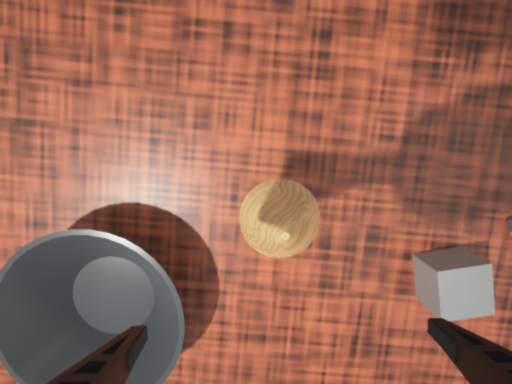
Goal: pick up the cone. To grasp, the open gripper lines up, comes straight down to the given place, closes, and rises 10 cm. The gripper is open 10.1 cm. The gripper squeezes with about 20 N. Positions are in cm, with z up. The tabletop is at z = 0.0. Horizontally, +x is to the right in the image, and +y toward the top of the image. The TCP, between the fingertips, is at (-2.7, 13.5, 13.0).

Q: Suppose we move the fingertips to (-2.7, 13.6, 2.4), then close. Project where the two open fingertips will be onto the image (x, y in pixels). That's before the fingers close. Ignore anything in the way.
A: (197, 243) and (348, 239)

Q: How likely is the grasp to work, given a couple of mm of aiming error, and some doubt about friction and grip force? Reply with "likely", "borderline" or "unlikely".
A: unlikely

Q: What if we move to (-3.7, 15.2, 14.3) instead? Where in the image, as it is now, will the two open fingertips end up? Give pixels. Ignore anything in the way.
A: (101, 305) and (422, 297)
